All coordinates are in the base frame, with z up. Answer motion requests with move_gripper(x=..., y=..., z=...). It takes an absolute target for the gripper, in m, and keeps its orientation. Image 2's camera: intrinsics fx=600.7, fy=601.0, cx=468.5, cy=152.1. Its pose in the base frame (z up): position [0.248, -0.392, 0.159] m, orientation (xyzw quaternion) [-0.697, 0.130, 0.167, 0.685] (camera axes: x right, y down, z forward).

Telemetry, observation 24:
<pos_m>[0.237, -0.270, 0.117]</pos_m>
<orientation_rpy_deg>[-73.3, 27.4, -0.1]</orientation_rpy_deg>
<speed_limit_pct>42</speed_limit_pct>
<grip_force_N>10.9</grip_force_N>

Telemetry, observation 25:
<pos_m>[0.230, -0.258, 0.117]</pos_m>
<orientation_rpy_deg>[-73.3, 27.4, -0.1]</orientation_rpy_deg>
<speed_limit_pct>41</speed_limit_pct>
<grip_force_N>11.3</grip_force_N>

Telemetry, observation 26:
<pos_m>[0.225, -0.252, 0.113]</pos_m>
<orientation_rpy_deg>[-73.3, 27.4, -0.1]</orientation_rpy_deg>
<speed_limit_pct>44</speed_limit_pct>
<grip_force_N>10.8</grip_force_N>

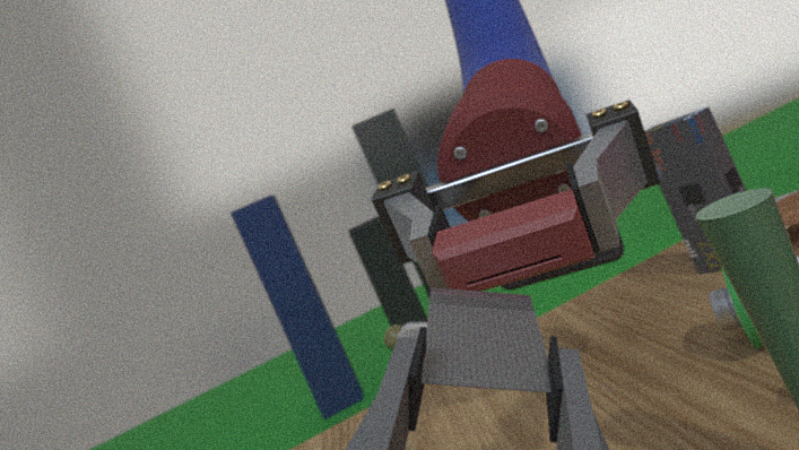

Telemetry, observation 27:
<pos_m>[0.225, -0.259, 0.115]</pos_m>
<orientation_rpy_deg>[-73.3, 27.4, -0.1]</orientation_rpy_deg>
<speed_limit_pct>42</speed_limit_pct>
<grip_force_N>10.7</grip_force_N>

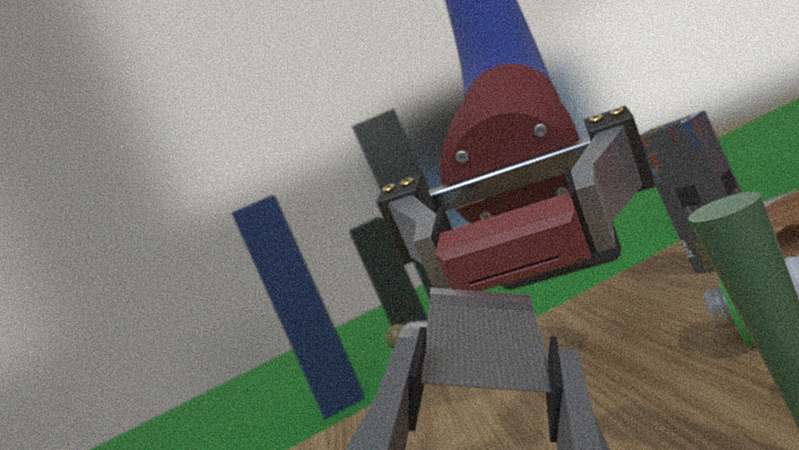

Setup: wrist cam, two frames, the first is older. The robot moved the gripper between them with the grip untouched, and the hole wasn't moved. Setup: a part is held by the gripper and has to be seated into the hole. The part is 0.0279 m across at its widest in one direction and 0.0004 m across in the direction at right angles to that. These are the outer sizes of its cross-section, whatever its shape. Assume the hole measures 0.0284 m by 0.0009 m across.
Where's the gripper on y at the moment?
-0.259

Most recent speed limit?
42%

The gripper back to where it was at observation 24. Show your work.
Now at [0.225, -0.259, 0.115]
Move by [0.012, -0.011, 0.002]
x: 0.225 + 0.012 = 0.237
y: -0.259 - 0.011 = -0.270
z: 0.115 + 0.002 = 0.117
Answer: move_gripper(x=0.237, y=-0.270, z=0.117)

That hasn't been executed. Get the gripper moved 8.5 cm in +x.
move_gripper(x=0.310, y=-0.259, z=0.115)
